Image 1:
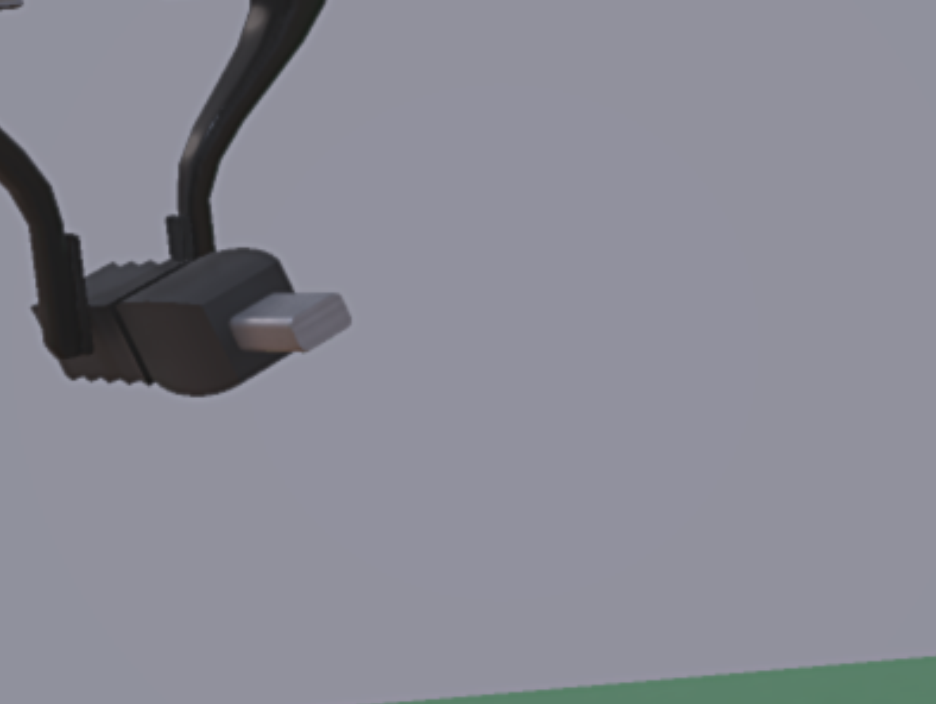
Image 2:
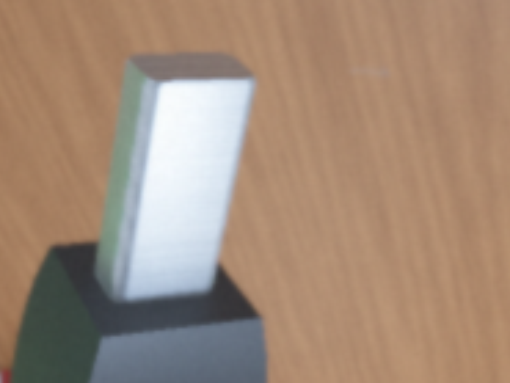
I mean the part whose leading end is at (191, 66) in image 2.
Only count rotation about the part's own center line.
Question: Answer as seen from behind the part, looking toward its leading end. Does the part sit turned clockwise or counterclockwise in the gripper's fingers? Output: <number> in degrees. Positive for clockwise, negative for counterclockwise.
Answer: 18

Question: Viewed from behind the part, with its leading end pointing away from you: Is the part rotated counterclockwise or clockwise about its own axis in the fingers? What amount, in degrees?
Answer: clockwise, 18°

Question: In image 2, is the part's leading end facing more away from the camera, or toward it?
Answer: toward
